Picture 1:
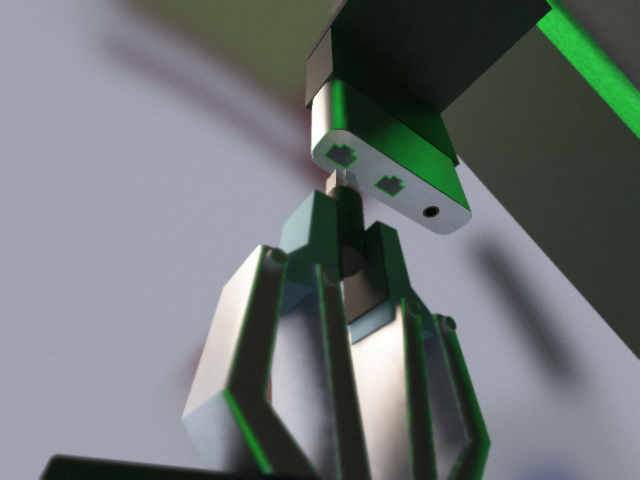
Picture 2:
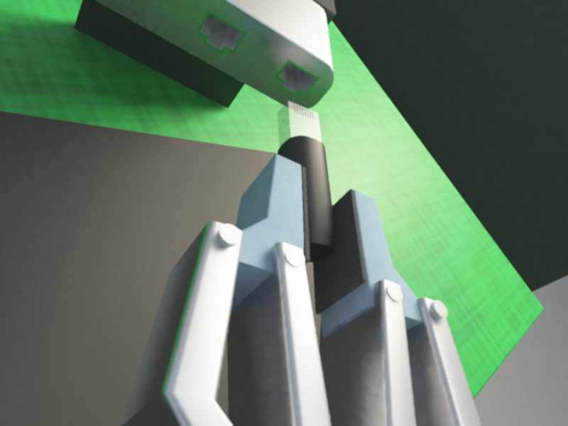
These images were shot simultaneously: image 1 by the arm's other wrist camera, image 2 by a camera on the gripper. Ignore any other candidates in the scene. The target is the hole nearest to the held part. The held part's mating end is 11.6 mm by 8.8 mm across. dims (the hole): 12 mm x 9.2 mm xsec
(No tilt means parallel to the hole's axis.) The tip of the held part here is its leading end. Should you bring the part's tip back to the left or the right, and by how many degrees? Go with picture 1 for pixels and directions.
The left, 2°
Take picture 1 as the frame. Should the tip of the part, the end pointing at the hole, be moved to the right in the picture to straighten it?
No
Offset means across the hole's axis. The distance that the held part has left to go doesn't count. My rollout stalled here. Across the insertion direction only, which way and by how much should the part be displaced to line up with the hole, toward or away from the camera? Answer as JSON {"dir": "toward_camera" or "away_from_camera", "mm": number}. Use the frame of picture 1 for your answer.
{"dir": "away_from_camera", "mm": 1.1}
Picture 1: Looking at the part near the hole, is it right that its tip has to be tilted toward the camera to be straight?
Yes
